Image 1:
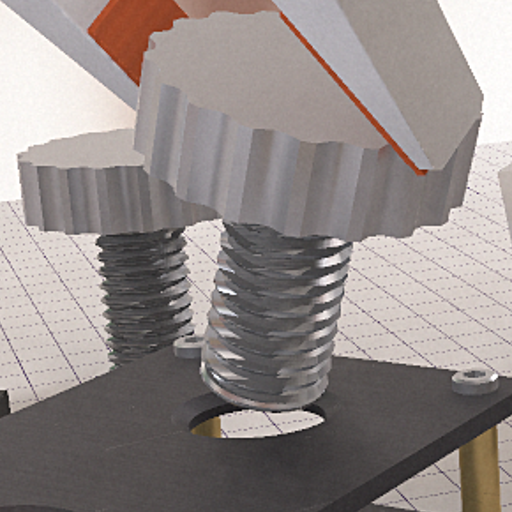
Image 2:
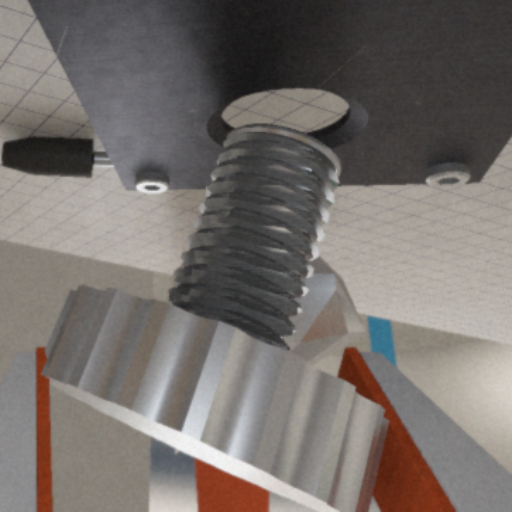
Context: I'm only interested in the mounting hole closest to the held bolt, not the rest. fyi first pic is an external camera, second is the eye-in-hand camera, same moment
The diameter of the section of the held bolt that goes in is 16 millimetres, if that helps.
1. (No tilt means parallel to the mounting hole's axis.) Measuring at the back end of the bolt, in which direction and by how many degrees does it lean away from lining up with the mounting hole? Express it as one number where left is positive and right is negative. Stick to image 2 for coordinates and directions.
+18.6°

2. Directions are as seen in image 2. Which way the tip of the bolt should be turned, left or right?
It should be turned to the left.

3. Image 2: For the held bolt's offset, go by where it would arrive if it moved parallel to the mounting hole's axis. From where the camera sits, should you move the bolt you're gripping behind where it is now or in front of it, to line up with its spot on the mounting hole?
In front
